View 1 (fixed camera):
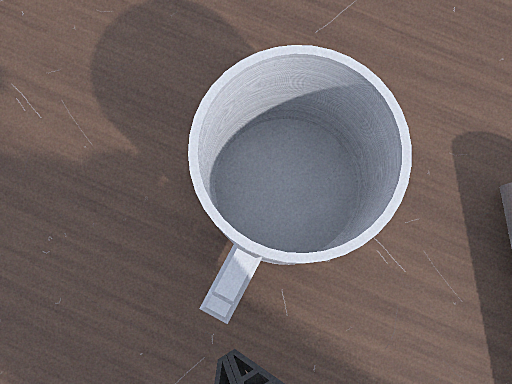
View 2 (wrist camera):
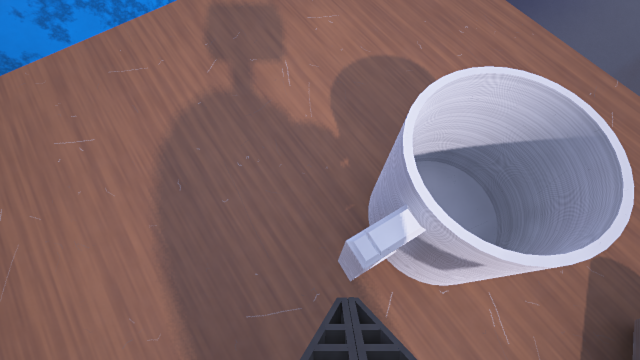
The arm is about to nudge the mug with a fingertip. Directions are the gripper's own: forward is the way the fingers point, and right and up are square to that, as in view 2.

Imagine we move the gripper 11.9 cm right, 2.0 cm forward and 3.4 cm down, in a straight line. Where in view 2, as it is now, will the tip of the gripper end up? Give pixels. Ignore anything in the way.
(601, 336)

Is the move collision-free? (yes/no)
yes

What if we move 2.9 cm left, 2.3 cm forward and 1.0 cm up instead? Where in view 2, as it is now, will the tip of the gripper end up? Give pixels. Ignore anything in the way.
(273, 249)

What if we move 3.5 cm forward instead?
(340, 254)

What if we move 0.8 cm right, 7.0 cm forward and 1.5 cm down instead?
(349, 243)

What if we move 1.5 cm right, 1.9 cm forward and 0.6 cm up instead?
(379, 262)

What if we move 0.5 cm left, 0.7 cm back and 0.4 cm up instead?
(334, 316)

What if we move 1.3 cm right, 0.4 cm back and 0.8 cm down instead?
(383, 336)

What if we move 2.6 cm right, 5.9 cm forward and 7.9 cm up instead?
(397, 74)
